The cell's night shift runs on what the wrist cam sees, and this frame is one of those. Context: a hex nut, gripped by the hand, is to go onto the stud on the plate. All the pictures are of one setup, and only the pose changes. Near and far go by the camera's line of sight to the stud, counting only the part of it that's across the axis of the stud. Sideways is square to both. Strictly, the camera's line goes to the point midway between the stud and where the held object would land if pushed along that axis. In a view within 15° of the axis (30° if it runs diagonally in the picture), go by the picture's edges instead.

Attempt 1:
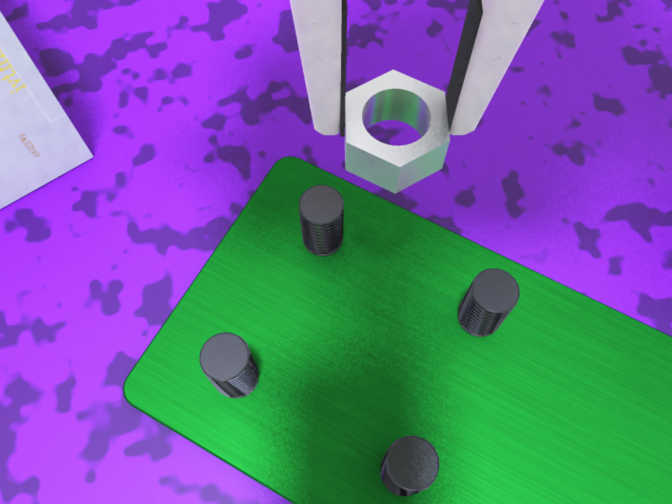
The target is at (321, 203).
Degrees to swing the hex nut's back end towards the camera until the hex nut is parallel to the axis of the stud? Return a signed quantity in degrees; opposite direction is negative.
0
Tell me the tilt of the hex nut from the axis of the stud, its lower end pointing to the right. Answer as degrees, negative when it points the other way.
0
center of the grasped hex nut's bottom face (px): (392, 146)

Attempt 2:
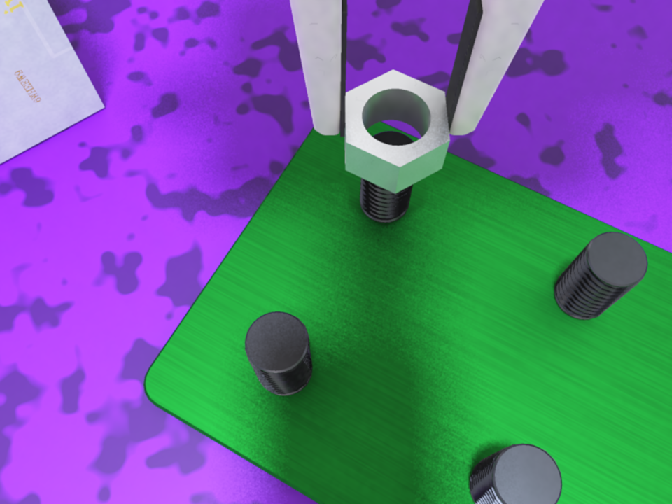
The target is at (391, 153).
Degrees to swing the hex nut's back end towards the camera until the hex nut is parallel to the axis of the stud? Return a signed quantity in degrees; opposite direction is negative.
0
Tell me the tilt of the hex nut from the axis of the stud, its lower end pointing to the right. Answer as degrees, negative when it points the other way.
0
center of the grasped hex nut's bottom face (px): (392, 146)

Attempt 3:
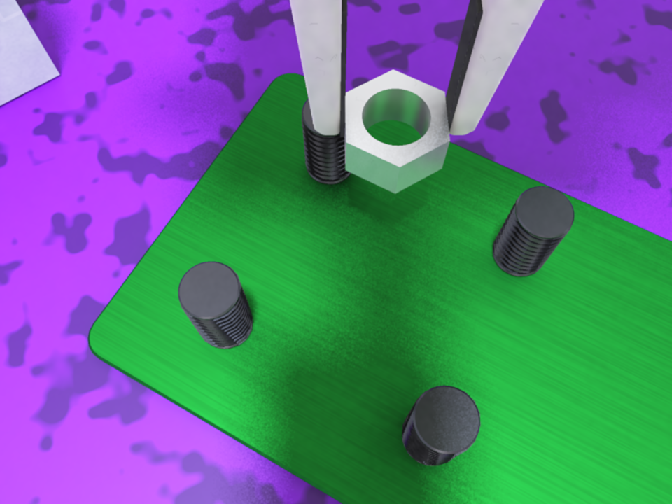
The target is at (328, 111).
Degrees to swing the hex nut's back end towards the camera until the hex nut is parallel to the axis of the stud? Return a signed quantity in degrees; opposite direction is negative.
0
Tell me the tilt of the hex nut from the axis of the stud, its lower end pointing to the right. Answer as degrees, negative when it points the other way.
0
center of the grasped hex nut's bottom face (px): (392, 146)

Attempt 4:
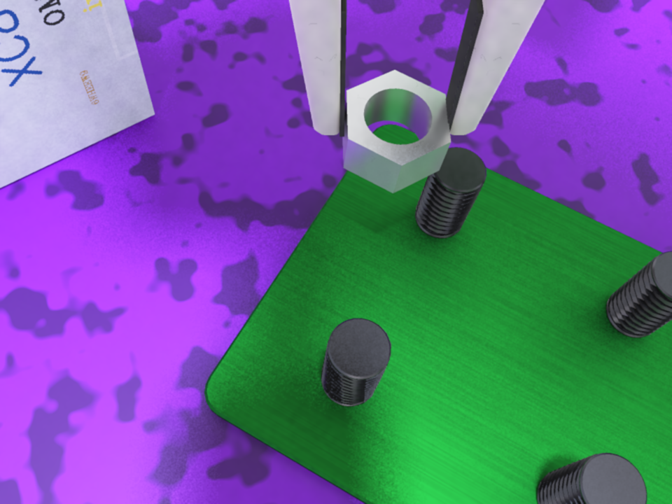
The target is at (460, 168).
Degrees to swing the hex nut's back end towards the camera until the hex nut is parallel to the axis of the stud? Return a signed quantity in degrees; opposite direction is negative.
-2
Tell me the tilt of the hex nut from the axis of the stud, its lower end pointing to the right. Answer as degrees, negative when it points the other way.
-1
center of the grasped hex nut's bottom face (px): (389, 147)

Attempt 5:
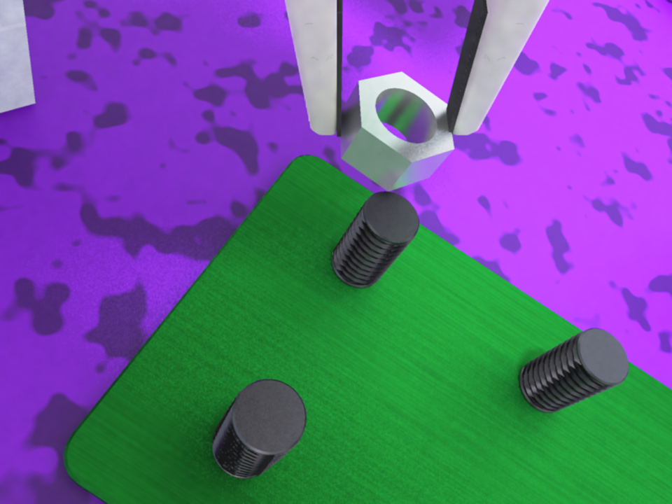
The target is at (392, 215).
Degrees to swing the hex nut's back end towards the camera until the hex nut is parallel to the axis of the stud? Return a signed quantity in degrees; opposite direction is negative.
2
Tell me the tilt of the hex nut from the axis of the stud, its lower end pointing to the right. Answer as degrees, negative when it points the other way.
-3
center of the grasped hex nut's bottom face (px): (383, 147)

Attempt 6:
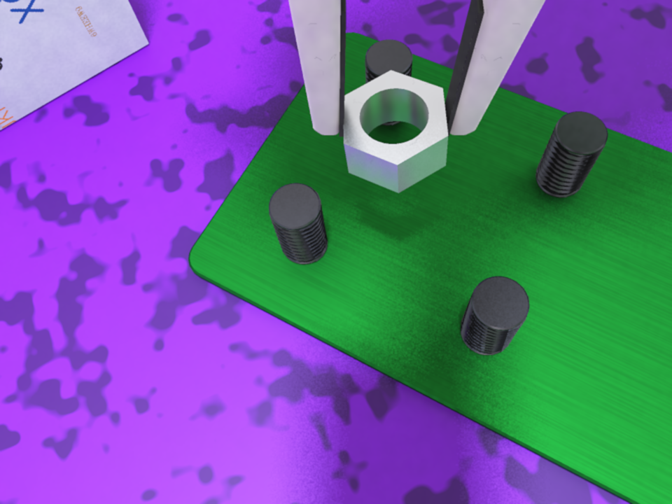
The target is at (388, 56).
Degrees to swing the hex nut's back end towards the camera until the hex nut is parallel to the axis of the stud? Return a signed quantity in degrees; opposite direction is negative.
2
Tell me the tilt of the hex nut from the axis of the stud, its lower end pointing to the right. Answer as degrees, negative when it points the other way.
3
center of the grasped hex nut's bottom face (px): (395, 147)

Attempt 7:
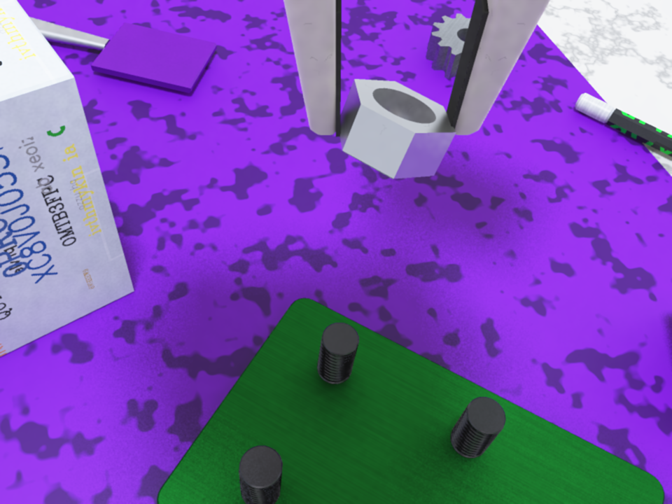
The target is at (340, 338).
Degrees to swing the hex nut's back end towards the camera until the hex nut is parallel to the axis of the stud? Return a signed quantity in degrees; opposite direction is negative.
18
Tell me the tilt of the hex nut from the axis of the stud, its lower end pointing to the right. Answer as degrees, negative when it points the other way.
-11
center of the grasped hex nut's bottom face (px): (384, 150)

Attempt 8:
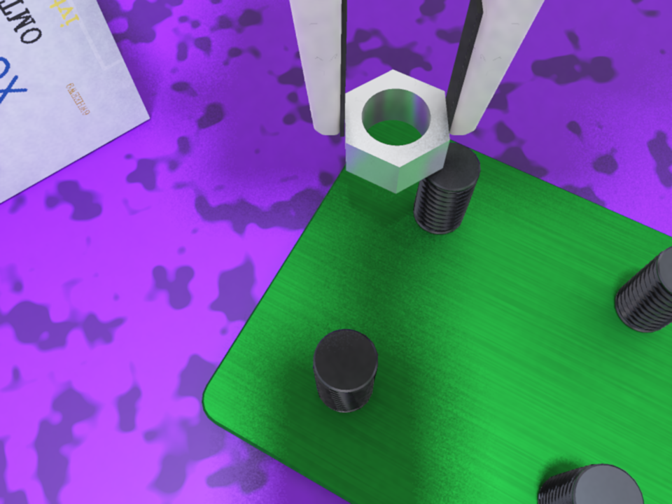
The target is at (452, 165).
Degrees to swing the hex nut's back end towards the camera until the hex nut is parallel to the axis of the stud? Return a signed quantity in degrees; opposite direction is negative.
0
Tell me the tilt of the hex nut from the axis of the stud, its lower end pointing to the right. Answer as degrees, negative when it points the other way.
1
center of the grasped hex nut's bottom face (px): (392, 146)
